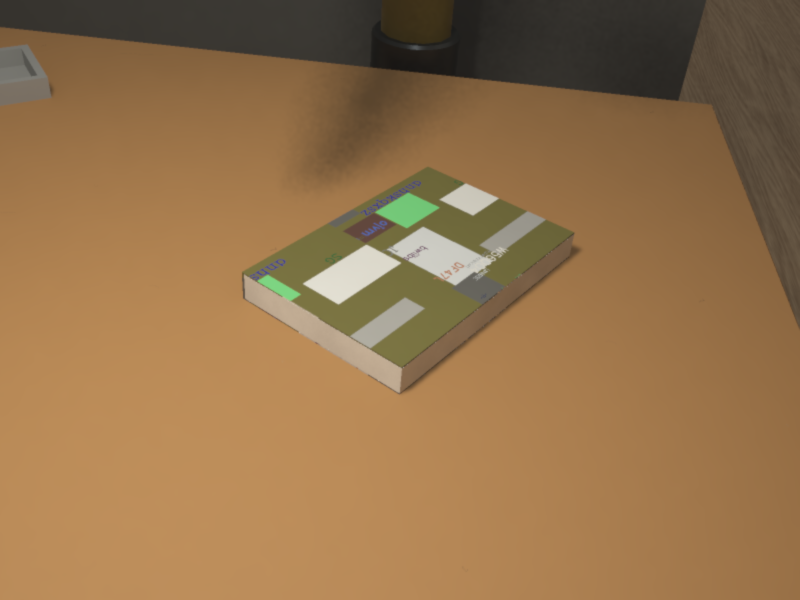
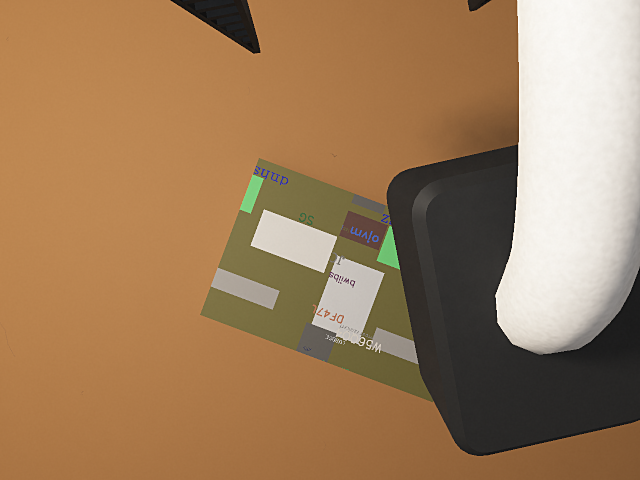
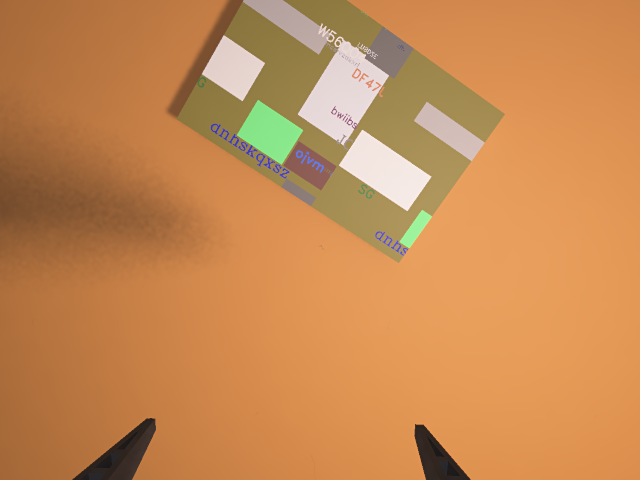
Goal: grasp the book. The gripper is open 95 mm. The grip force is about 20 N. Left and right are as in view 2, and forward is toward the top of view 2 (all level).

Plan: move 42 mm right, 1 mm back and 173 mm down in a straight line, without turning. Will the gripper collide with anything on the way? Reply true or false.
false
